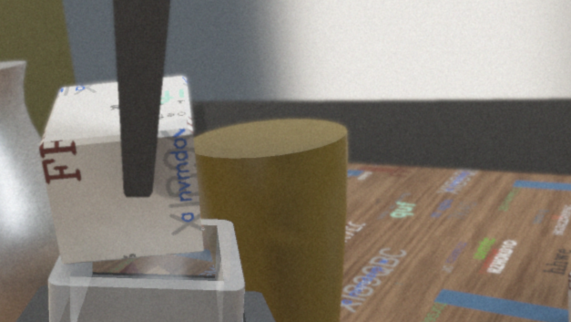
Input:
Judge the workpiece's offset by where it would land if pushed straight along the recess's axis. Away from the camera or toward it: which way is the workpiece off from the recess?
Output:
away
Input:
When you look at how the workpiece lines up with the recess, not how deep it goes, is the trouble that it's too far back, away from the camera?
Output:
Yes
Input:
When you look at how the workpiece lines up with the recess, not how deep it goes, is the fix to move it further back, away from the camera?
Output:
No
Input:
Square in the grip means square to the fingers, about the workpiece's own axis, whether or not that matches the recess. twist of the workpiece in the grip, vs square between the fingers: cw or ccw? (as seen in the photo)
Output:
cw
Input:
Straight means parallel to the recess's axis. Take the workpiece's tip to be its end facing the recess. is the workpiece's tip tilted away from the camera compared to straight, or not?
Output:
yes
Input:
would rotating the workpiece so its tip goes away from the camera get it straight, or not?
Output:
no
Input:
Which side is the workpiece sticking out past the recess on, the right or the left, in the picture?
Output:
left
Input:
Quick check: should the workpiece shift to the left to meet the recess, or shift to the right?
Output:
It should shift to the right.
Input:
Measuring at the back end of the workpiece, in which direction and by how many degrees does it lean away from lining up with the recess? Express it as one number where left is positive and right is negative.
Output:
+7.1°
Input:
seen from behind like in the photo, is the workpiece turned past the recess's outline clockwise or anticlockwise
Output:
anticlockwise
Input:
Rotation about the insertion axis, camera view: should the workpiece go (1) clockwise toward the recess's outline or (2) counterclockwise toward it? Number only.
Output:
1
